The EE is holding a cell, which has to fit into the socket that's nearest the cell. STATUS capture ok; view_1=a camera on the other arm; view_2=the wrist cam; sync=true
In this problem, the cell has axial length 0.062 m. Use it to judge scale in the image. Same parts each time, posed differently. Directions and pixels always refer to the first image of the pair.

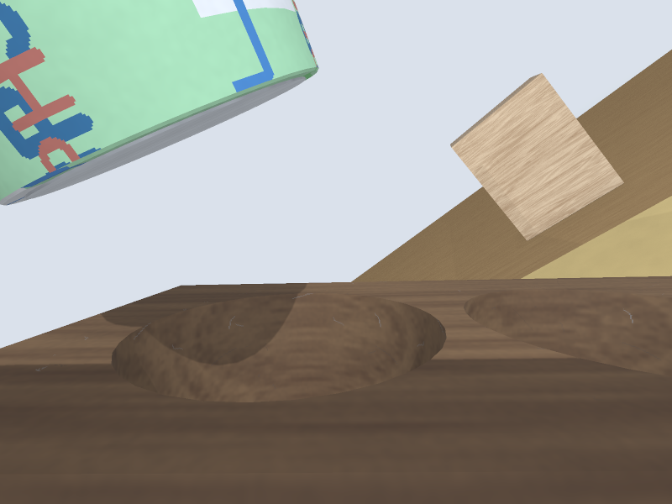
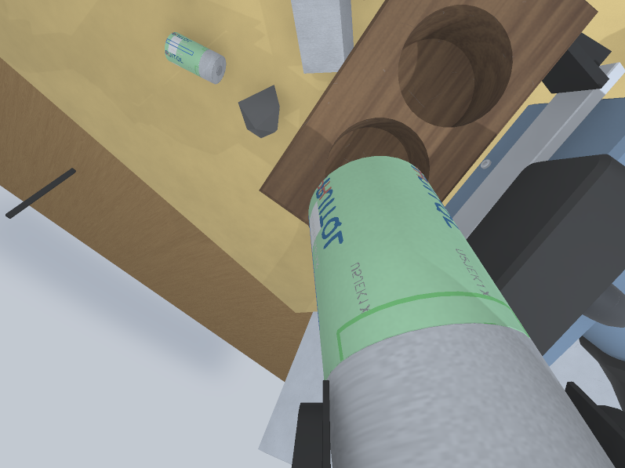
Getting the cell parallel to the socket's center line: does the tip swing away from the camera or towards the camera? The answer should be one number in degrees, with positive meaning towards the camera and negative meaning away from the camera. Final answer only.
16
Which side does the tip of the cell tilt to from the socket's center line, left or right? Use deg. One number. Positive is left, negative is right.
-26
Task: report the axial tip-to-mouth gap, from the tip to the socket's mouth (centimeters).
2.15

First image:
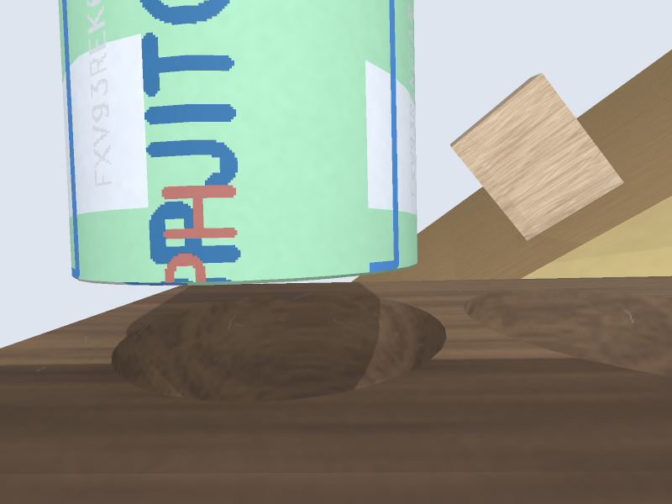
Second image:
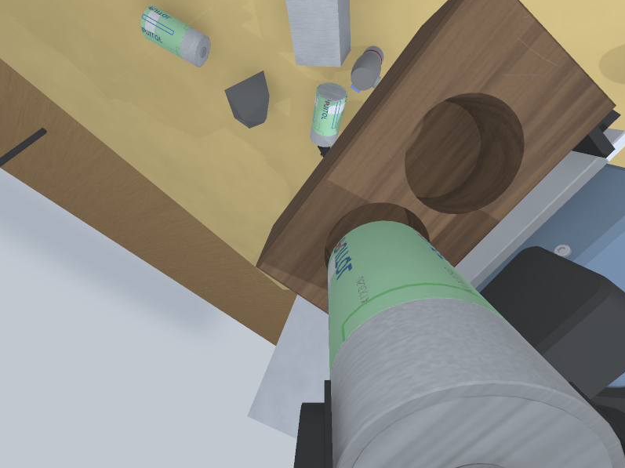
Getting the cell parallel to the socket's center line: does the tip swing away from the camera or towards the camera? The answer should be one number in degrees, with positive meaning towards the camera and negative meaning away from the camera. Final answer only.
-2
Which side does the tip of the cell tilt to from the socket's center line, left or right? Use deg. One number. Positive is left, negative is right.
0
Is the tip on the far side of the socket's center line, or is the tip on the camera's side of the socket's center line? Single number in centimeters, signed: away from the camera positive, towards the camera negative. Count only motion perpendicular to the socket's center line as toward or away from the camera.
-0.12
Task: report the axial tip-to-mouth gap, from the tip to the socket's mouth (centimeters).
0.69

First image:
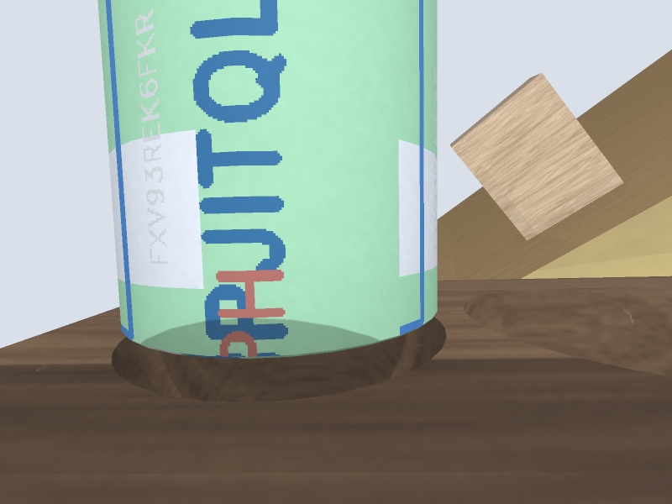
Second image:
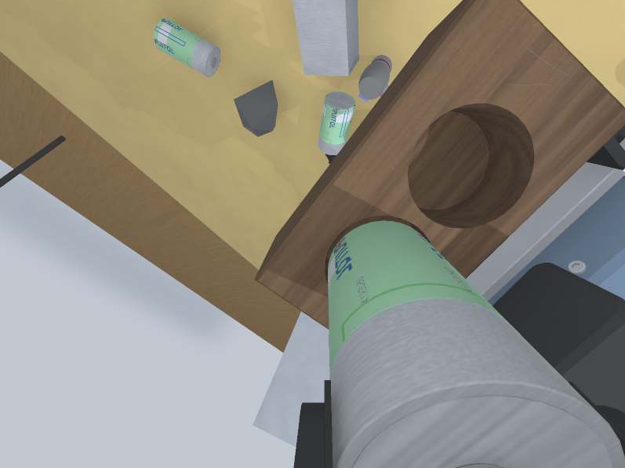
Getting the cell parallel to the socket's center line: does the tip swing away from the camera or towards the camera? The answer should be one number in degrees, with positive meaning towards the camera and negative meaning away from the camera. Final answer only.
0
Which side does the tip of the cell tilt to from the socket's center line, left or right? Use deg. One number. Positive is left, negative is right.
0
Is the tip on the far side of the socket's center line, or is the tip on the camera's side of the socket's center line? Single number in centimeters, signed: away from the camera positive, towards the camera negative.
0.00
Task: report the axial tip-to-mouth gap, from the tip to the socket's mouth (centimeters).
0.22

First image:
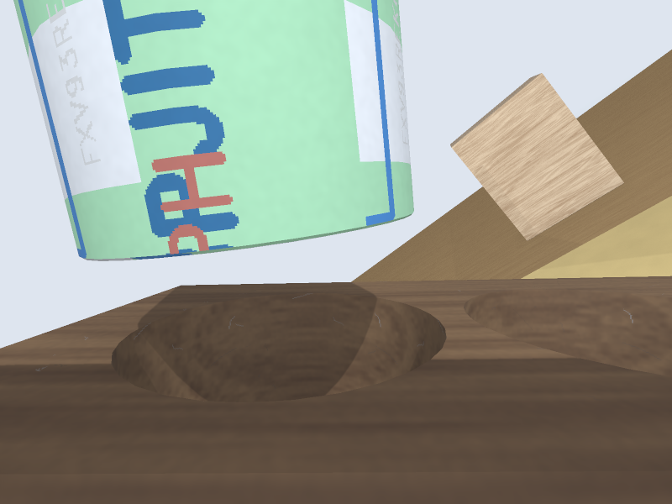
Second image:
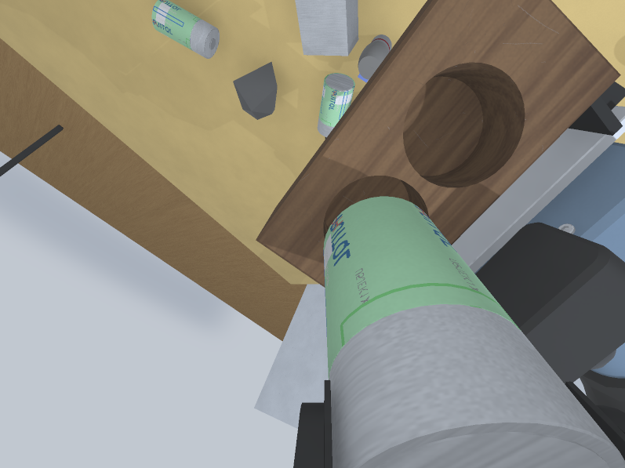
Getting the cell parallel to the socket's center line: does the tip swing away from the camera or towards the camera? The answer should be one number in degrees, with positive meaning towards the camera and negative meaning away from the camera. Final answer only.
5
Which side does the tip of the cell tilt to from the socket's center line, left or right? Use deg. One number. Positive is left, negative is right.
-6
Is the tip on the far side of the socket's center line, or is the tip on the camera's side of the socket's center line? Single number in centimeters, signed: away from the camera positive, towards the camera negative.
-0.04
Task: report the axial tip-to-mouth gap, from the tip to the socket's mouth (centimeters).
1.10
